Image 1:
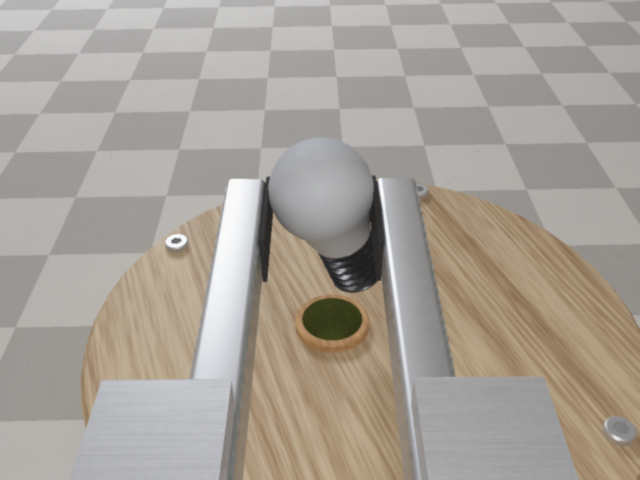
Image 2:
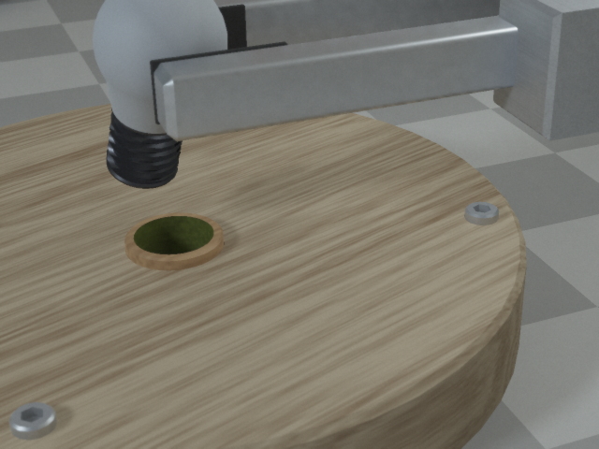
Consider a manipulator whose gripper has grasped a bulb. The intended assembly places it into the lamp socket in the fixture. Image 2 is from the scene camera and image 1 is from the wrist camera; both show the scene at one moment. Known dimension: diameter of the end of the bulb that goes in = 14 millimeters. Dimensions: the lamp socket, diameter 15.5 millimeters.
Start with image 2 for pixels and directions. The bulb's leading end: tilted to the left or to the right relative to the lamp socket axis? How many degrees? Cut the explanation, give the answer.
left, 11 deg
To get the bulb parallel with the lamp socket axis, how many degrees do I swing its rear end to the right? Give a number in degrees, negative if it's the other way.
-11
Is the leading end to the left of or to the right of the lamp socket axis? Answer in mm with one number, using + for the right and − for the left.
-5
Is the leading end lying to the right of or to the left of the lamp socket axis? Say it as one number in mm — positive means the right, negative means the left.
-5
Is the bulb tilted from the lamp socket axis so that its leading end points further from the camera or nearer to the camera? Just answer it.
further
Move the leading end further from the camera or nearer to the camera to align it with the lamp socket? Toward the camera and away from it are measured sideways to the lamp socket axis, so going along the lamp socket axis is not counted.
nearer
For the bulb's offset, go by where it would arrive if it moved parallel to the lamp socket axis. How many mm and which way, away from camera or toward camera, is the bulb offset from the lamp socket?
6 mm away from the camera.
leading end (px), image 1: (358,272)
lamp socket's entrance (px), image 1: (332,318)
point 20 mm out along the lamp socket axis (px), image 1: (332,258)
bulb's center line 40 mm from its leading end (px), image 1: (304,153)
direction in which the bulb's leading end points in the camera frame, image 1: [0.32, 0.65, 0.68]
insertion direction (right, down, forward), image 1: [0.01, 0.79, 0.62]
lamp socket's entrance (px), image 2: (173,234)
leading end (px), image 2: (141,166)
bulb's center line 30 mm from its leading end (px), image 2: (161,36)
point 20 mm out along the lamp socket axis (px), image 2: (165,139)
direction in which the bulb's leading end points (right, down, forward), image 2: [-0.21, 0.71, 0.67]
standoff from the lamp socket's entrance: 12 mm
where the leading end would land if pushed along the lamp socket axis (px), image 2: (147,223)
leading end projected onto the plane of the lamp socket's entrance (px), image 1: (357,308)
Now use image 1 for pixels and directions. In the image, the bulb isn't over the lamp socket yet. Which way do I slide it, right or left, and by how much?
Left, 6 mm
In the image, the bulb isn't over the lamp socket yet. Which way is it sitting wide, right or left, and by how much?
Right, 6 mm
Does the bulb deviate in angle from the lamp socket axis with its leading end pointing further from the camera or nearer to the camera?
further
